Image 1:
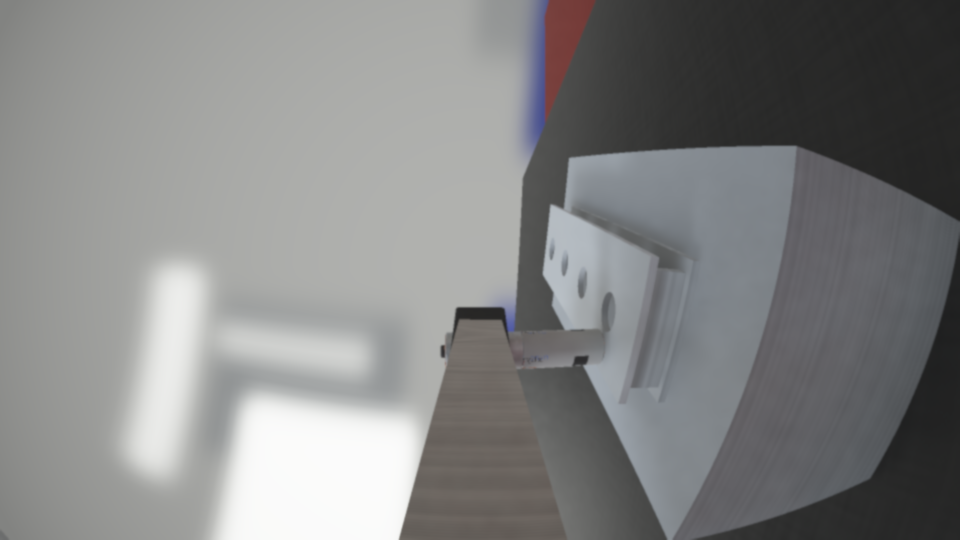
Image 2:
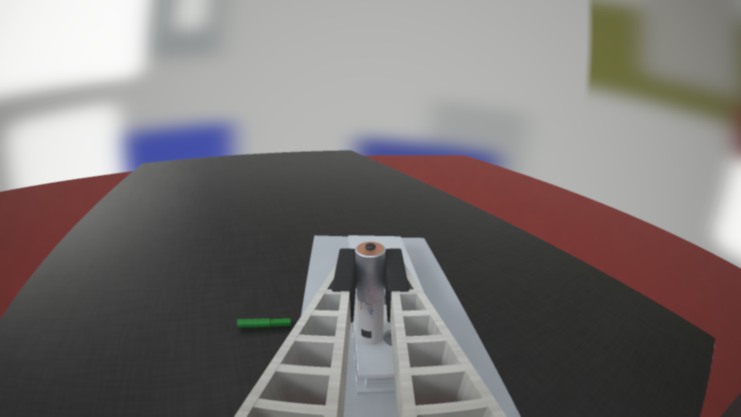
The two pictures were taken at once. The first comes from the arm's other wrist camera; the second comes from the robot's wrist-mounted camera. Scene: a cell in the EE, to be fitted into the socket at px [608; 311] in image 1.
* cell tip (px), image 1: (598, 346)
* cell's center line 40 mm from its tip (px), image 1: (459, 351)
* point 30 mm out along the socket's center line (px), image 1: (502, 305)
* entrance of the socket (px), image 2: (396, 337)
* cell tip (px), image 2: (370, 336)
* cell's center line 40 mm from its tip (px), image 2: (370, 258)
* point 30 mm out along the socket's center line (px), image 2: (405, 280)
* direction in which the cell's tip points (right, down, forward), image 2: [0.00, 0.92, 0.39]
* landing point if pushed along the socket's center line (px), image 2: (370, 337)
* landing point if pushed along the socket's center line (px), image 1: (600, 346)
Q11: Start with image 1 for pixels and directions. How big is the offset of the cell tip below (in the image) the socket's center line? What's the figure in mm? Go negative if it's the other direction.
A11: 10
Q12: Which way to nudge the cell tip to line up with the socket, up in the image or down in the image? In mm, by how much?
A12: up, 10 mm
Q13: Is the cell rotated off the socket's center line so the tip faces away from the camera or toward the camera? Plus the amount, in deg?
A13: away, 0.6 degrees
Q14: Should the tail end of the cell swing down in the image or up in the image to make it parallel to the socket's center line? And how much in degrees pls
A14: up, 4.8 degrees
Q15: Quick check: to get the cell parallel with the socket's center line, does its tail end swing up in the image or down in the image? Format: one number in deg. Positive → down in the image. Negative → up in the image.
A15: -4.8
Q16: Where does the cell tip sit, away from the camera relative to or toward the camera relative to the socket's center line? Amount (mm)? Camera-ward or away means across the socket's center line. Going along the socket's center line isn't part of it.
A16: away, 5 mm
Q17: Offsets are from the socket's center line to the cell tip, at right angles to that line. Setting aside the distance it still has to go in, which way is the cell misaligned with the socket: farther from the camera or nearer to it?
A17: Farther
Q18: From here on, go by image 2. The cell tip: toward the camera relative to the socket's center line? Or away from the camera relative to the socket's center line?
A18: toward
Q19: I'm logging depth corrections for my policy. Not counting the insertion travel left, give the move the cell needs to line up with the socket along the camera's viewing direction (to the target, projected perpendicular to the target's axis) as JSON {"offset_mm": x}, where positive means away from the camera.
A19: {"offset_mm": 2}
